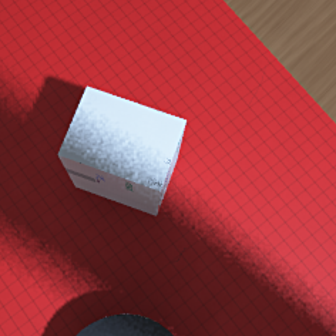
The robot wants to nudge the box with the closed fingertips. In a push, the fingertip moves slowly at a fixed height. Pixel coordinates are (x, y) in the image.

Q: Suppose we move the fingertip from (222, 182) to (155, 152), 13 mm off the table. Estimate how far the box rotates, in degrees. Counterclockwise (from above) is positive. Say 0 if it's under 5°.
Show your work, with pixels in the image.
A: In the image, it goes mostly left.
The center of mass is at (124, 157). Projected to the push's height, it's at (126, 168).
The push's line passes above the center of mass.
Pushing left, above the center of mass, turns it counterclockwise.
Answer: 27
